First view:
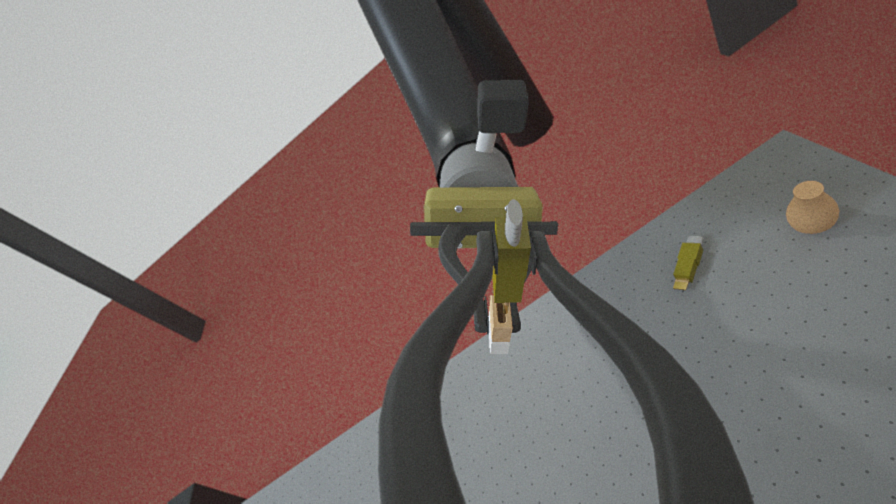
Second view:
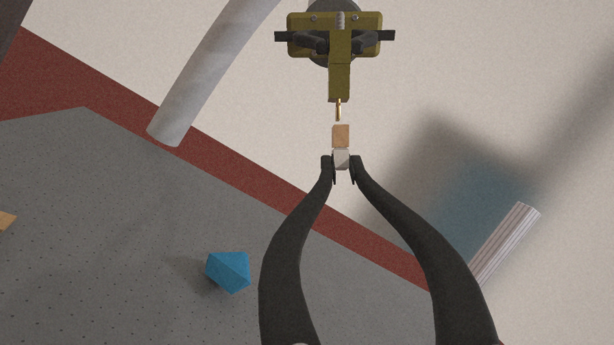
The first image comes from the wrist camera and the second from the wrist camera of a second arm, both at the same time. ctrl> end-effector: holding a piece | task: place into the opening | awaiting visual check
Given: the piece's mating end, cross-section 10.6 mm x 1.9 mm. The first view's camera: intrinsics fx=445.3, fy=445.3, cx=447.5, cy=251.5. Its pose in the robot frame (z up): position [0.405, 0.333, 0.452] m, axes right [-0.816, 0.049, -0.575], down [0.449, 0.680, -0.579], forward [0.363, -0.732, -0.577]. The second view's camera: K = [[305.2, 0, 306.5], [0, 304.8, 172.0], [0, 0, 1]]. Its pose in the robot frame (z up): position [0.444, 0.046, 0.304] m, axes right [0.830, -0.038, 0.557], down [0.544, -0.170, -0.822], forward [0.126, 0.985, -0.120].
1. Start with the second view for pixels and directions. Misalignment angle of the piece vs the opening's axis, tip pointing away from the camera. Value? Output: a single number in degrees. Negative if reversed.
-0.7
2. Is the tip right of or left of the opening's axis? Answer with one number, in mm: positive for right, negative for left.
-1
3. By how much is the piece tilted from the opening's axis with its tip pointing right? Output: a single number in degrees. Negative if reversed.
-1.1
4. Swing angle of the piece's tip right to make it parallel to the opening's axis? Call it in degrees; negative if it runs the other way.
1.1
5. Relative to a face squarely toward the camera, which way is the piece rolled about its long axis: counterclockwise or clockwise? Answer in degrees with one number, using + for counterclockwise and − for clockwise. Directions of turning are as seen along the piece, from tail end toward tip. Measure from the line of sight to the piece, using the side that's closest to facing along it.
4.3
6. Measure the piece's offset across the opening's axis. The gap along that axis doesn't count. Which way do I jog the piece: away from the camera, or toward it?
away
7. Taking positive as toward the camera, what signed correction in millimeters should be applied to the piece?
-2 mm
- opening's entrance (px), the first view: (501, 310)
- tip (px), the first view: (504, 303)
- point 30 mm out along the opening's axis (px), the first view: (507, 266)
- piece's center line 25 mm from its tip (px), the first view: (508, 267)
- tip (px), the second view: (337, 120)
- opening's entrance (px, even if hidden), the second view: (340, 125)
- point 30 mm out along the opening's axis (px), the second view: (340, 69)
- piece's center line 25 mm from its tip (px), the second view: (338, 73)
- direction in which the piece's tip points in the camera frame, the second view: [-0.02, 1.00, 0.05]
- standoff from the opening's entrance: 3 mm
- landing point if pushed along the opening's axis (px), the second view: (337, 125)
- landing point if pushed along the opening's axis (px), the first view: (504, 307)
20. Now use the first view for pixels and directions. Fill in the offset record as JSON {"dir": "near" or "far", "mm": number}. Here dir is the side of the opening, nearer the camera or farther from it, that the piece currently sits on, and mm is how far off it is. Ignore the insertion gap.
{"dir": "far", "mm": 2}
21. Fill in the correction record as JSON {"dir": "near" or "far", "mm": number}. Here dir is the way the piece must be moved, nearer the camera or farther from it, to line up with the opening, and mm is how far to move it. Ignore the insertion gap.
{"dir": "near", "mm": 2}
